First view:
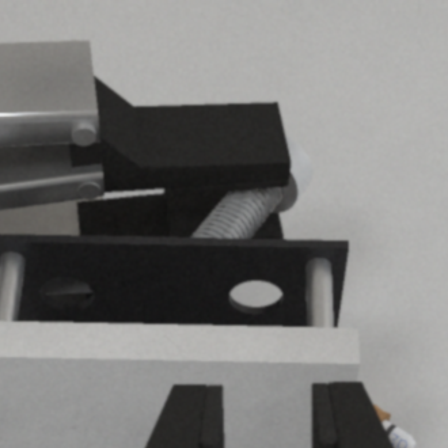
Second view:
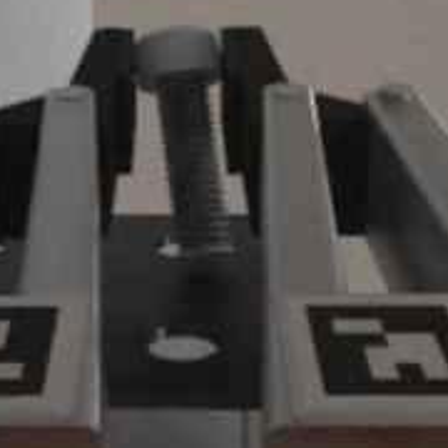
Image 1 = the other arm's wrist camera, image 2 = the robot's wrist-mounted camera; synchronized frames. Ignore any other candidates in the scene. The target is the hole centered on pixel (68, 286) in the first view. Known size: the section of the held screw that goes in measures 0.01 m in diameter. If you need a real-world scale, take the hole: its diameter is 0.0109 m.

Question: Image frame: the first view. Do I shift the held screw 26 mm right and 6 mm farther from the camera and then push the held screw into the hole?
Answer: Not yet. That move goes the wrong way. Tilt the held screw's rear end 28 degrees left and 5 degrees closer to the camera, pivoting on its tip. Move the held screw 26 mm left and 6 mm farther from the camera. Then slide it straight in.
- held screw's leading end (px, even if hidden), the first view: (196, 267)
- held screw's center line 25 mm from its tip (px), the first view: (253, 198)
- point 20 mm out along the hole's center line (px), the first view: (76, 212)
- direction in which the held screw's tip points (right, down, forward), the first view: [-0.47, 0.66, -0.58]
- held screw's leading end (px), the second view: (205, 255)
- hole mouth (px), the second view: (182, 341)
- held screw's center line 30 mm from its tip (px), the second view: (181, 86)
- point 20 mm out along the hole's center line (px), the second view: (180, 208)
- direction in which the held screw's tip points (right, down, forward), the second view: [0.12, 0.94, -0.31]
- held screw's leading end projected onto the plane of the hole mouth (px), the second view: (205, 270)
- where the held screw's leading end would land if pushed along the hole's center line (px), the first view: (196, 277)
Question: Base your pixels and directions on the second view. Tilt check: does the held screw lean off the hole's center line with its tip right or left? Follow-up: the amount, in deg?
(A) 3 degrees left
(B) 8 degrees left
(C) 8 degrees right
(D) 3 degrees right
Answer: C
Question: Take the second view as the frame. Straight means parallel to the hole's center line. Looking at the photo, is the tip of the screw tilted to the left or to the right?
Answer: To the right.
